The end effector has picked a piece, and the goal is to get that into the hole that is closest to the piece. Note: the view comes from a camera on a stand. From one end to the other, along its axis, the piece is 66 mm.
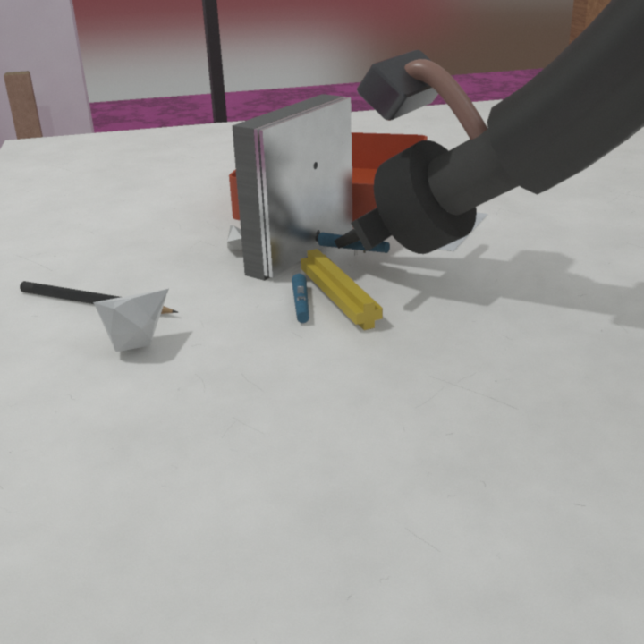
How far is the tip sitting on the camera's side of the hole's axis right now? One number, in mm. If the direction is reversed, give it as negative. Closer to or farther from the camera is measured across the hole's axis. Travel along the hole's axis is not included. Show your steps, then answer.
Tip at (316, 238), hole at (318, 233)
Gap along the axis ≈ 0.4 mm
Pushed straight in, it lands at (316, 238)
Its miss has a component of 0.5 px nearer to the camera
Scale that way ≈ 0.66 px/mm
Offset = 0.5 / 0.66 = 0.8 mm
=> 0.8

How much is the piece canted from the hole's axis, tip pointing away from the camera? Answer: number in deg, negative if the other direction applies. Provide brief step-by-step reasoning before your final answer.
If it were straight, the piece would be seen about 58° from end-on
It's seen about 56° from end-on
Its rear end leans 58 - 56 = 2° nearer to the camera, so its tip points further from the camera
=> 2

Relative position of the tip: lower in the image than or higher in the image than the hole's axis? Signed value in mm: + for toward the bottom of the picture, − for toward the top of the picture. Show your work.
Tip at (316, 238), hole at (318, 233)
Gap along the axis ≈ 0.4 mm
Pushed straight in, it lands at (316, 238)
Its miss has a component of 5.1 px toward the bottom of the picture
Scale that way ≈ 1.23 px/mm
Offset = 5.1 / 1.23 = 4.1 mm
=> 4.1

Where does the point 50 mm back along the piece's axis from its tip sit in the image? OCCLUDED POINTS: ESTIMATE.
(369, 245)

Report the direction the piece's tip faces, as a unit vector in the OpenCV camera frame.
[-0.82, -0.16, 0.55]
